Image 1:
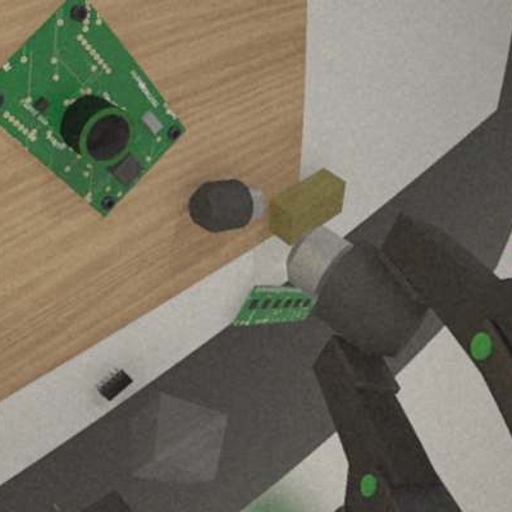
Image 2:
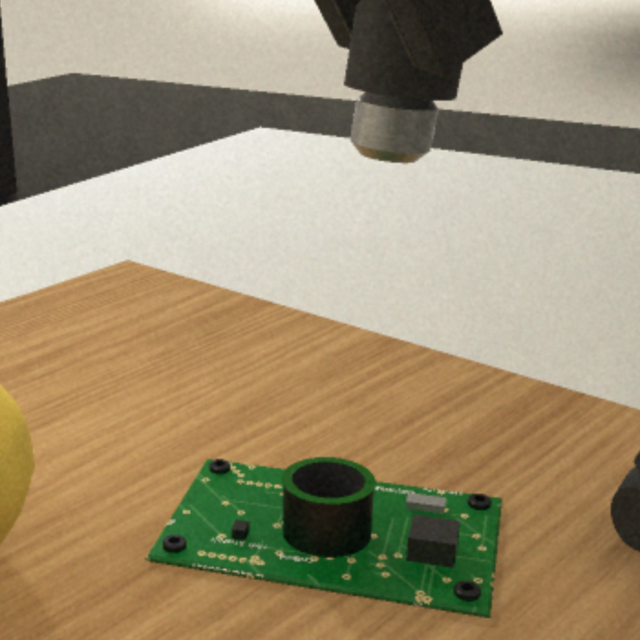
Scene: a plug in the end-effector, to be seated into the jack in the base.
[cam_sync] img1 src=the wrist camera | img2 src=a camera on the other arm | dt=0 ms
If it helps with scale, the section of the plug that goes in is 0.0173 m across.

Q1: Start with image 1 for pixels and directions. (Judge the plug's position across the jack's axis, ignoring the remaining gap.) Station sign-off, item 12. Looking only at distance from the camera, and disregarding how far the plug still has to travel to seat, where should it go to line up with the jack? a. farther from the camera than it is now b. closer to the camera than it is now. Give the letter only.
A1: b

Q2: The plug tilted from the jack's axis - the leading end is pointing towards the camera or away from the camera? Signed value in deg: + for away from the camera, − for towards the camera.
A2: -7
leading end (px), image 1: (300, 248)
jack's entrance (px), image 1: (108, 137)
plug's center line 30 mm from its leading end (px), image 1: (392, 315)
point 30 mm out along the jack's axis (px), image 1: (160, 175)
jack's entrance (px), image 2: (328, 479)
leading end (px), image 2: (388, 157)
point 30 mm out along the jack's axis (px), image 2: (332, 365)
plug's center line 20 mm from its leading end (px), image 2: (404, 61)
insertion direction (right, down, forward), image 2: [0.03, 0.91, 0.41]
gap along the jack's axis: 76 mm
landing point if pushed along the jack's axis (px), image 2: (371, 467)
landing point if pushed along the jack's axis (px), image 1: (138, 134)

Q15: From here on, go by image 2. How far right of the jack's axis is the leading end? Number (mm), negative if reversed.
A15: 10

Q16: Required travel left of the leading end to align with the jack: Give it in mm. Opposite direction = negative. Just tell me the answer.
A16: 10
